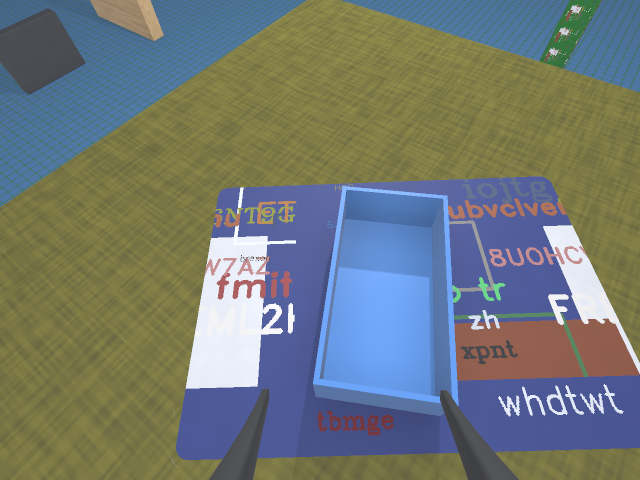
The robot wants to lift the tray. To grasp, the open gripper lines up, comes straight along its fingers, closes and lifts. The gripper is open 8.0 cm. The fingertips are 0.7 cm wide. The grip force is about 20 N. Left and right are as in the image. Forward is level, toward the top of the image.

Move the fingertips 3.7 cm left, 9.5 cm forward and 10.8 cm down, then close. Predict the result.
It's held firmly, and lifts cleanly.

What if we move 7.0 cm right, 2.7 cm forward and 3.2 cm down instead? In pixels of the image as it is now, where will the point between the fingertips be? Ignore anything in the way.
(469, 353)

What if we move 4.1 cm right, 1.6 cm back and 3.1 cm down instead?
(431, 438)
